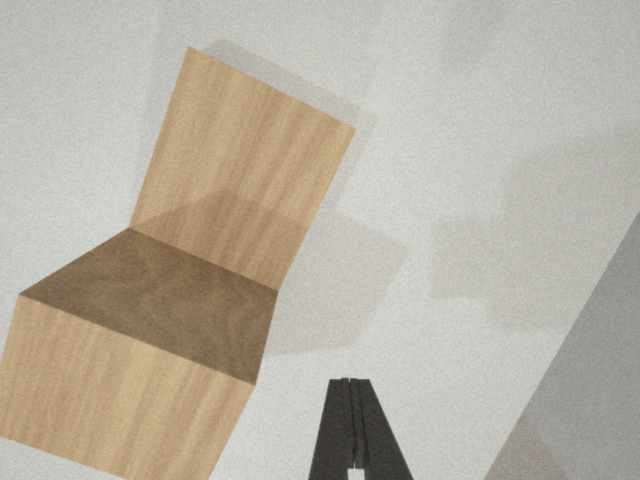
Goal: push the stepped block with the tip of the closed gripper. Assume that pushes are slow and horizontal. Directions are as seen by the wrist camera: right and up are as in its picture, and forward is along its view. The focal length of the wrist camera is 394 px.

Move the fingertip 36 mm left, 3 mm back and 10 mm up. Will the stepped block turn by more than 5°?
No
